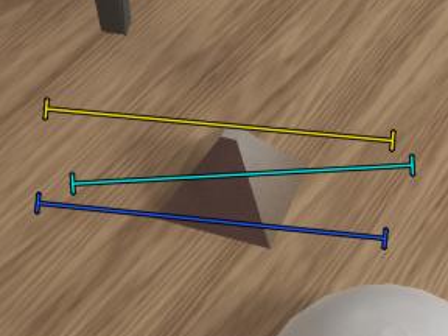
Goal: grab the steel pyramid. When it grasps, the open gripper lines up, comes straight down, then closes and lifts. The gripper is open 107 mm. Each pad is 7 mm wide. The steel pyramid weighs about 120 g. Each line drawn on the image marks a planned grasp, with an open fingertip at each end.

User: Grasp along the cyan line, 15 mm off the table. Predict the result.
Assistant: It slips out of the fingers as they lift.
